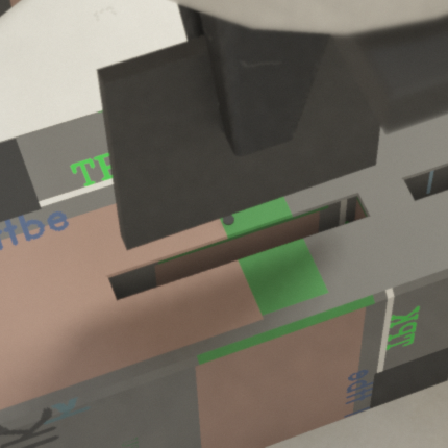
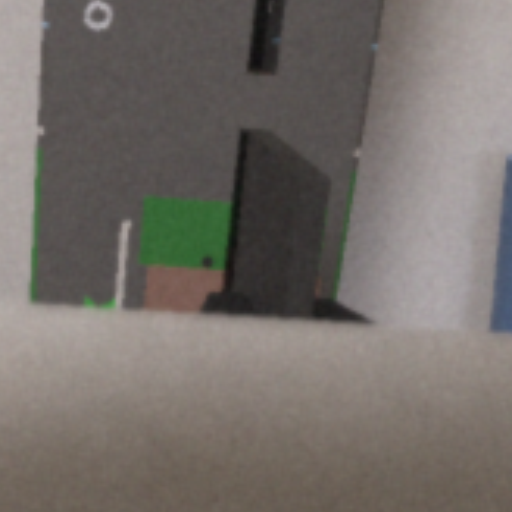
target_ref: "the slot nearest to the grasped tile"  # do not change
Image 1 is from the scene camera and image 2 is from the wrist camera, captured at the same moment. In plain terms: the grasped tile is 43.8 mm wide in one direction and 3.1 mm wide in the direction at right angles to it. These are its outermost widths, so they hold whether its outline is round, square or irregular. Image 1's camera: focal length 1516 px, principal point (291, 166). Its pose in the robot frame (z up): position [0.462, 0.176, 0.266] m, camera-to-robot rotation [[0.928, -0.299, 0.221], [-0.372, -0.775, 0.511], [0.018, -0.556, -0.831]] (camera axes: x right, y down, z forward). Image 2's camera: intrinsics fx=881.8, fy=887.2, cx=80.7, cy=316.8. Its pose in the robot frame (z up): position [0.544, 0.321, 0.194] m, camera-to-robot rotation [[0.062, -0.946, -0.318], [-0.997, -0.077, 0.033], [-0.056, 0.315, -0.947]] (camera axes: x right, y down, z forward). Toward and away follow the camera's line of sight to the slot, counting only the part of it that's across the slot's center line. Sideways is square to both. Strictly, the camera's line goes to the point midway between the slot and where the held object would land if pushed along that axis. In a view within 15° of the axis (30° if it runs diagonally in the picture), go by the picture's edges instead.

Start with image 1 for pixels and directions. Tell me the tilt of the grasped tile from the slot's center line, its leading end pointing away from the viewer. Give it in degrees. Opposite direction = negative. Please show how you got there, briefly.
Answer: If it were straight, the grasped tile would be seen about 33° from end-on
It's seen about 33° from end-on
Its back end leans 33 - 33 = 0°
So: 0
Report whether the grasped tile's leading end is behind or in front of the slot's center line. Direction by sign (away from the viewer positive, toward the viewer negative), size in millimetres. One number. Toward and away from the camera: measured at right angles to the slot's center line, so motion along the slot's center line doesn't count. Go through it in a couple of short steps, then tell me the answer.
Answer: Image 1: leading end at (250, 200), slot at (239, 245)
Image 2: leading end at (244, 269), slot at (238, 264)
Let g be the gap along the axis, d the offset away from image 1's camera, and s the offset to the right in image 1
s ≈ 1.9 mm
In image 1 it looks 7.4 mm out along the axis: 0.51 g + 0.86 d - 0.01 s = 7.4
In image 2 it looks 1.1 mm out along the axis: 0.28 g - 0.73 d - 0.62 s = 1.1
Solving: g = 12.0 mm, d = 1.5 mm
So: +1.5
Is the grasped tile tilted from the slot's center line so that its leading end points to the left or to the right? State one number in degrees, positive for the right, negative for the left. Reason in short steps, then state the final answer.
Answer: Leading end at (250, 200)
10 mm back along its center line: (250, 166)
If it were straight, that would be at (250, 166)
The difference has a component of 0.0 px to the right
At about 6.33 px/mm, that's 0.0 / 6.33 = 0.0 mm
Its back end leans asin(0.0 / 10) = 0° that way
So: 0
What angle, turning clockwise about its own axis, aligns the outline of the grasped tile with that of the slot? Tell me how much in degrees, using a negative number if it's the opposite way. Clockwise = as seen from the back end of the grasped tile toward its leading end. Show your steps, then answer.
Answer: Across its leading end, its midline runs from (123, 243) to (372, 158)
Matched to the slot, that would run from (123, 241) to (373, 160)
So it's rolled about 1° anticlockwise
So: +1
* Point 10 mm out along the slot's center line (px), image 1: (239, 214)
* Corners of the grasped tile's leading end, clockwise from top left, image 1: (120, 236), (368, 151), (376, 165), (126, 251)
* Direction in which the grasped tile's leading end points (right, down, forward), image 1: [-0.02, 0.56, 0.83]
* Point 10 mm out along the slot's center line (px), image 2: (245, 280)
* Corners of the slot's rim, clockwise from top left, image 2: (241, 130), (269, 132), (236, 386), (211, 384)
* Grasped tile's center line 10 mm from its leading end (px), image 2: (252, 287)
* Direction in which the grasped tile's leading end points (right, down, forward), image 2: [0.06, -0.31, 0.95]
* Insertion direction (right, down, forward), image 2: [0.06, -0.31, 0.95]
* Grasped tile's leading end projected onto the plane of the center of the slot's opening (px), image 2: (235, 250)
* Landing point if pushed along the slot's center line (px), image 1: (250, 237)
